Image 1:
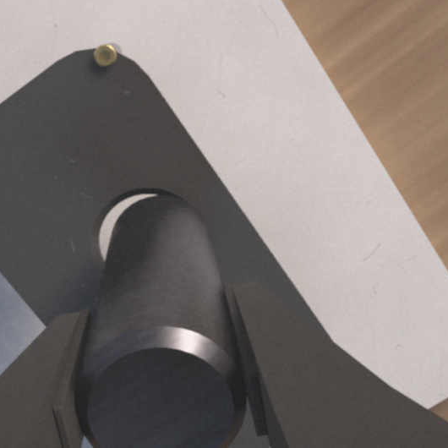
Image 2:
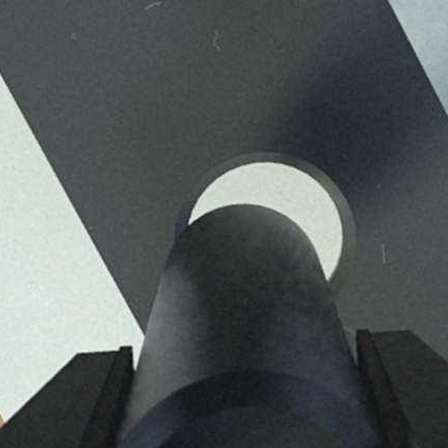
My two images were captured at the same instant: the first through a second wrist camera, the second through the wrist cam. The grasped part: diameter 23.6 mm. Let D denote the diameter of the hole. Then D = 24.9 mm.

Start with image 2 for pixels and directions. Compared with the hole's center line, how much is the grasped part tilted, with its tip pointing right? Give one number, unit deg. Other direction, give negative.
-1

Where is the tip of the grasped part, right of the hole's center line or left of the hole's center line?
left

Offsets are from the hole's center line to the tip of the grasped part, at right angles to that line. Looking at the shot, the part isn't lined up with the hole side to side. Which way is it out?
Left

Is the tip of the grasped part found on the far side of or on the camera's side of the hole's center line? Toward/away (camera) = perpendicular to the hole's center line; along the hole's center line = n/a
far side

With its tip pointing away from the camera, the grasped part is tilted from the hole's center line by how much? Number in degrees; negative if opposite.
+1
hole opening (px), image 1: (148, 243)
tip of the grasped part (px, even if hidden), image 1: (160, 241)
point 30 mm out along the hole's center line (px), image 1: (147, 289)
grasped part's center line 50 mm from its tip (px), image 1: (160, 345)
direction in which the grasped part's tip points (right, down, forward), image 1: [0.00, -0.30, 0.95]
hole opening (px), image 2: (265, 242)
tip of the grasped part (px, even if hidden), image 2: (242, 278)
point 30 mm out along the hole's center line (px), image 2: (268, 305)
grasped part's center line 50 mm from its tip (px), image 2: (247, 427)
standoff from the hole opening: 9 mm
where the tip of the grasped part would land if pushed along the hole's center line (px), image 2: (243, 261)
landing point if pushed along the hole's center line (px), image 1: (160, 230)
